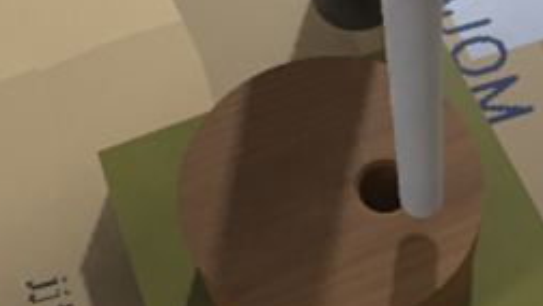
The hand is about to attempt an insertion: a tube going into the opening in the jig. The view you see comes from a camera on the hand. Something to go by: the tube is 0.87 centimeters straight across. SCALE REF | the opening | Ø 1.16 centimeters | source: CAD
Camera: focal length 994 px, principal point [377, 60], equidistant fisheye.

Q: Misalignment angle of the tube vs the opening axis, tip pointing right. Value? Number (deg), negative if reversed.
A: 2

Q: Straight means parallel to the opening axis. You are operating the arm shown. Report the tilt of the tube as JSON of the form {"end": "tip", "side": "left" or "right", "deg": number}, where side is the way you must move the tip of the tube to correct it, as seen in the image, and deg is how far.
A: {"end": "tip", "side": "left", "deg": 2}

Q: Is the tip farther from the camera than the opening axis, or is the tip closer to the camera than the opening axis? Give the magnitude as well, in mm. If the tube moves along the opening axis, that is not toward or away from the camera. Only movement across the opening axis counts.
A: 5.2 mm closer

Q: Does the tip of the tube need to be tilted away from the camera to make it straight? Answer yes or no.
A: no

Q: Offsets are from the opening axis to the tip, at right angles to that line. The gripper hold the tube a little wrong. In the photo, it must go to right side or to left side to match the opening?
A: Left side

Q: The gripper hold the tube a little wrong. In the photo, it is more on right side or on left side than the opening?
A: Right side
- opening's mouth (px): [385, 187]
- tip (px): [421, 198]
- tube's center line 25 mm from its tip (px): [419, 143]
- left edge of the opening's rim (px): [357, 186]
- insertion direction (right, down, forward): [0.02, 0.56, 0.83]
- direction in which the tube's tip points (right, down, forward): [0.06, 0.52, 0.85]
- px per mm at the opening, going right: 4.7
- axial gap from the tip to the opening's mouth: 5.4 mm
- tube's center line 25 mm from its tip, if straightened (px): [424, 138]
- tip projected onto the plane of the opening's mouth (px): [421, 209]
